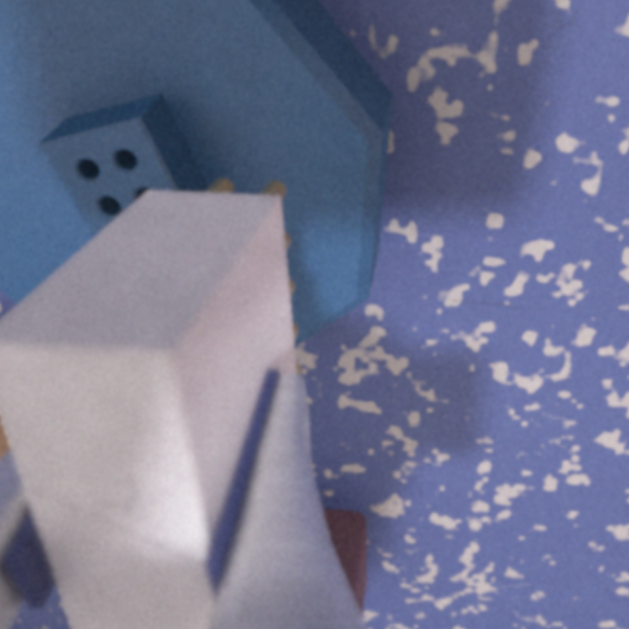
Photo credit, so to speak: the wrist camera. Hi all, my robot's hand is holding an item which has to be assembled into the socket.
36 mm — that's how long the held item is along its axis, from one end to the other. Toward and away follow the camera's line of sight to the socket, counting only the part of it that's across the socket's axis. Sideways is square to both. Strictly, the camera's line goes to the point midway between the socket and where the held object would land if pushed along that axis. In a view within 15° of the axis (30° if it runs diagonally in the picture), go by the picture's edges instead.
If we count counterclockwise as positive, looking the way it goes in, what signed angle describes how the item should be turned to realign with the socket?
15.8°
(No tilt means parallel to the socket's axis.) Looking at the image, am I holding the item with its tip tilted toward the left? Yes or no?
No
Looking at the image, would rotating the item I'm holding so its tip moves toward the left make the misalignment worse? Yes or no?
No
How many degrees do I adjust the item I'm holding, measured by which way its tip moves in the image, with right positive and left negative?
-4.7°
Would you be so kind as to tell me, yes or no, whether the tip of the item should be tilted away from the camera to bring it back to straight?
No
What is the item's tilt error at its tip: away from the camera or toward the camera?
The tip is off by 5.3° away from the camera.
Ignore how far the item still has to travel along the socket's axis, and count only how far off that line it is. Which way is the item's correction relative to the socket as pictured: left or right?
Left
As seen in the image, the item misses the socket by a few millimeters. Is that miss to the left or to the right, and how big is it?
To the right, 13.2 mm
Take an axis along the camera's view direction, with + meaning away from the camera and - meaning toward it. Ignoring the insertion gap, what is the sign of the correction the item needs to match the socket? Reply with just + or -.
+
